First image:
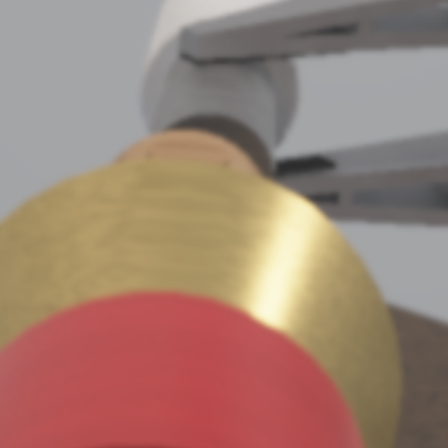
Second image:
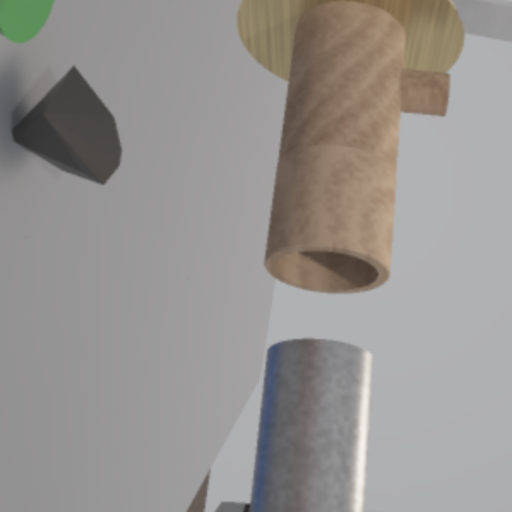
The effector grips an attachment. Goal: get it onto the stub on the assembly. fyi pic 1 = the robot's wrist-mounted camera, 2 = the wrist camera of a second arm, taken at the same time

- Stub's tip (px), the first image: (208, 177)
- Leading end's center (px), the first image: (181, 217)
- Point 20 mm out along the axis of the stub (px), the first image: (201, 229)
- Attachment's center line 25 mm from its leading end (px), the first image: (174, 291)
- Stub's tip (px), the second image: (320, 356)
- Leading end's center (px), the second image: (327, 271)
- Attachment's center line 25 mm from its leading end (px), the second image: (339, 147)
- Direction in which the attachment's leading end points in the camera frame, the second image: [-0.08, 0.89, -0.45]
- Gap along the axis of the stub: 16 mm
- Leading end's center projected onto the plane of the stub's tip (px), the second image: (319, 361)
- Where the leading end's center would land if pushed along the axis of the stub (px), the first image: (188, 175)
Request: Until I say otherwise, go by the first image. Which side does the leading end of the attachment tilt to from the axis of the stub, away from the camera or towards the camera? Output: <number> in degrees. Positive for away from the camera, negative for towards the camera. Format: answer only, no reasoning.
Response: 0.9
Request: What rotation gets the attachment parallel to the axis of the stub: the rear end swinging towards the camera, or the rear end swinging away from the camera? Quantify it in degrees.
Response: 0.9 degrees away
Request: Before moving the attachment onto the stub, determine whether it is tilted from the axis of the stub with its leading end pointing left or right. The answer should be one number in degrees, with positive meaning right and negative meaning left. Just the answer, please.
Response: -1.1
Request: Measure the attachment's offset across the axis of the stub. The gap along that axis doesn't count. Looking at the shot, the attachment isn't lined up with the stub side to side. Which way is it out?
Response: Left
